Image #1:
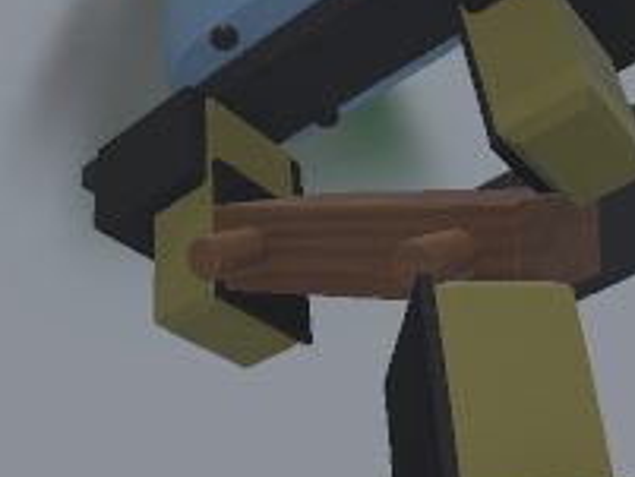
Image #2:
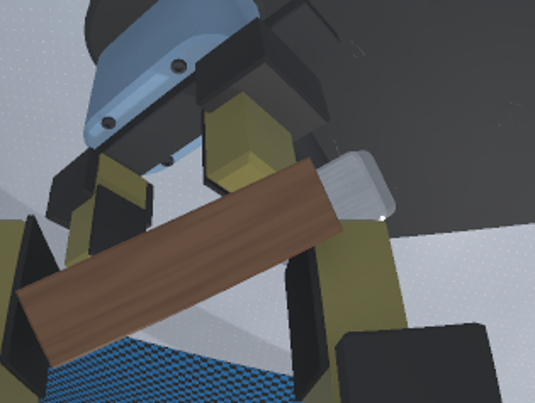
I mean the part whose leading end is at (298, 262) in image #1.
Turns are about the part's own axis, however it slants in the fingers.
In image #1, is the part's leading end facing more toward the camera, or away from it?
toward
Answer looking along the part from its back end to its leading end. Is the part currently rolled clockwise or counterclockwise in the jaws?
counterclockwise
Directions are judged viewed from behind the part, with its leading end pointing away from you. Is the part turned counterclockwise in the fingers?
yes
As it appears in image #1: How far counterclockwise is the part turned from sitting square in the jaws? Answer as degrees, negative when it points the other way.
-25
